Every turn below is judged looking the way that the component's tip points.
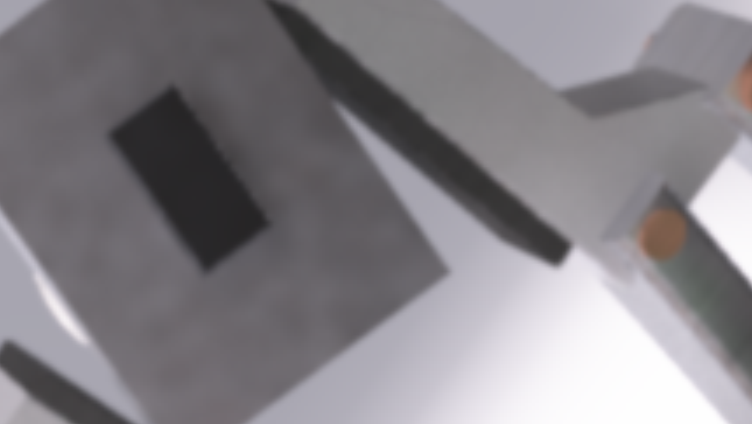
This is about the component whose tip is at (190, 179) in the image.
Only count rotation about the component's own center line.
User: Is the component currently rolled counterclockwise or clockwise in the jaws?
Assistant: Counterclockwise
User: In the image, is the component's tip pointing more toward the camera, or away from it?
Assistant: Toward
